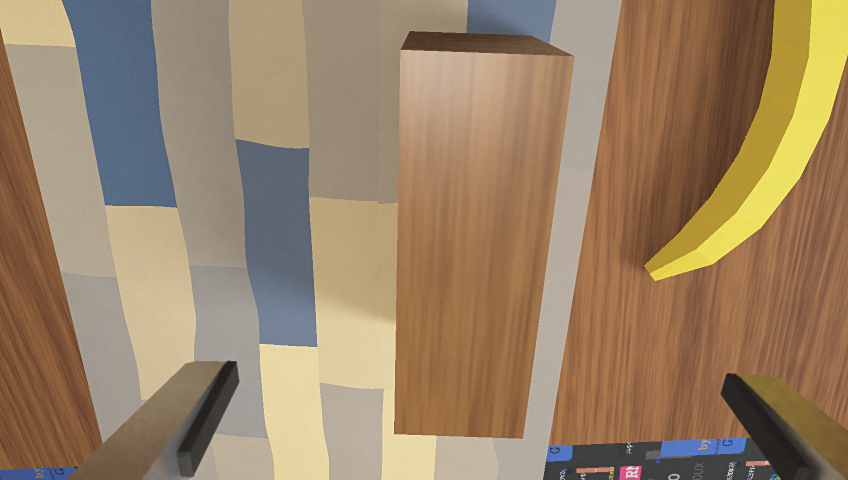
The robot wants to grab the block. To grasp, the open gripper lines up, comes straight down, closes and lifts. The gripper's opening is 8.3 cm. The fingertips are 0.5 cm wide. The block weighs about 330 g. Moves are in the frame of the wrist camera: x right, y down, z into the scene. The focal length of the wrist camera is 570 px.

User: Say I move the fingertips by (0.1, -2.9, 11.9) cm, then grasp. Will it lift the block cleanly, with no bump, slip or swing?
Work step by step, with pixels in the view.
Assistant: Open fingertips: (343, 222) and (561, 228)
Their height above the table: 4.8 cm
Way in: clear.
The fingers overlap it by 2.9 cm from their tips.
Width at the pads: 4.9 cm
Once gripped, the pads press on it head-on.
Weight: about 330 g
Center of mass: (464, 229), 0.5 cm horizontally from the middle of where it's gripped
The pads can hold that.
Answer: Yes.
